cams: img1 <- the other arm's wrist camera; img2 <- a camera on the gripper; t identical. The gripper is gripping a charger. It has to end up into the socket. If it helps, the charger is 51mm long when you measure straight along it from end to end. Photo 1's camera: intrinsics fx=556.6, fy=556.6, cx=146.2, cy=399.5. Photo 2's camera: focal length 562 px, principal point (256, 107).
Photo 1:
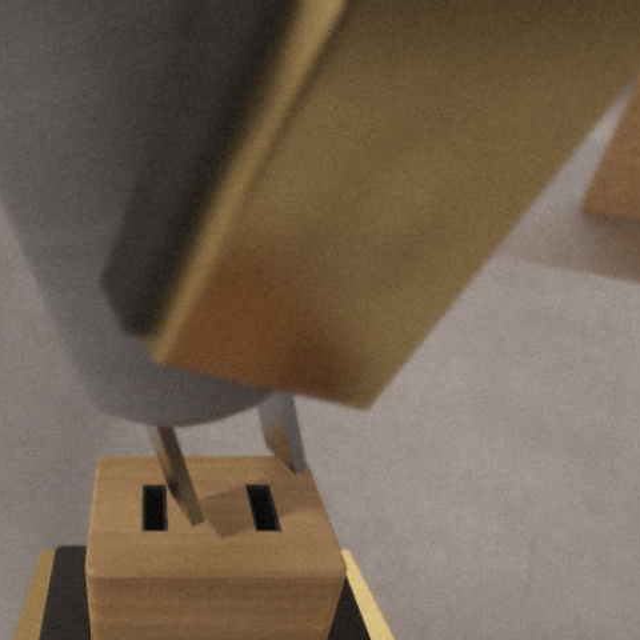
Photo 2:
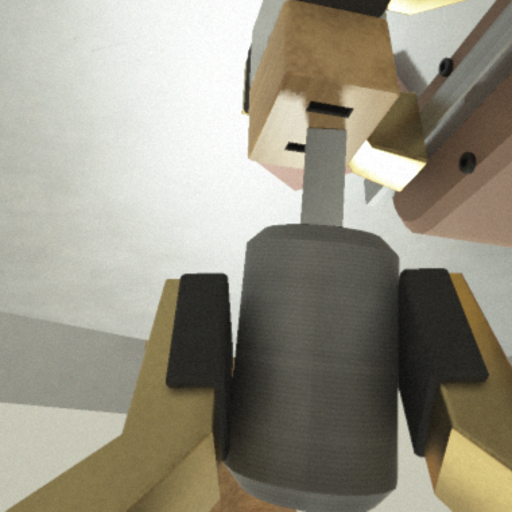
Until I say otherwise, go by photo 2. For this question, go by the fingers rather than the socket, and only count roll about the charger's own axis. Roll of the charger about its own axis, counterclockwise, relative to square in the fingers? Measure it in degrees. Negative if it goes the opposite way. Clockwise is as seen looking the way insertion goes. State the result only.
7
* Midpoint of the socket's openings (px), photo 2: (317, 130)
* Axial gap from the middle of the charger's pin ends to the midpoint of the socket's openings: 4.1 mm
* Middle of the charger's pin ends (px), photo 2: (327, 140)
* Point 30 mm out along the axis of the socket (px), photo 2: (326, 300)
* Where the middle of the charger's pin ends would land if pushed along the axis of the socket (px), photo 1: (234, 510)
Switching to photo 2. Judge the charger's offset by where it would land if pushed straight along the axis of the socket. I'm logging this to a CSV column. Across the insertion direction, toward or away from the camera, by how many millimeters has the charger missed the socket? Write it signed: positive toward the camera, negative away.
2.6
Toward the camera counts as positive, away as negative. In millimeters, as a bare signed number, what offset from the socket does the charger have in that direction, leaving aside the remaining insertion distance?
2.6
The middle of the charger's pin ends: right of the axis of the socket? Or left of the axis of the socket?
Right
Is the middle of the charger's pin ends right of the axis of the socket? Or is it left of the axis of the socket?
Right
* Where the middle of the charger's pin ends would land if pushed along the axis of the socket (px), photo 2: (326, 121)
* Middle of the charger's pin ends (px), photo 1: (237, 484)
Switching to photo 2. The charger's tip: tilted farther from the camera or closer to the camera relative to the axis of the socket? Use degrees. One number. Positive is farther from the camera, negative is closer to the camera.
-16
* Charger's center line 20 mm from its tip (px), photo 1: (194, 329)
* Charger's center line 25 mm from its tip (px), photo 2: (318, 295)
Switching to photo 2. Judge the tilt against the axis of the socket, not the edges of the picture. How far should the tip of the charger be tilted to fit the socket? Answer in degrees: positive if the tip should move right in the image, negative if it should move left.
-6°
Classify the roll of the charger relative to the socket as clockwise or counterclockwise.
Counterclockwise
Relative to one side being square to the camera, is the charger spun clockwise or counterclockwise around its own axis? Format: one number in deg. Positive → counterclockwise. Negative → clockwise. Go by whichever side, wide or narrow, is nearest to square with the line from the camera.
2
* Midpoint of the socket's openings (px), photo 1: (208, 506)
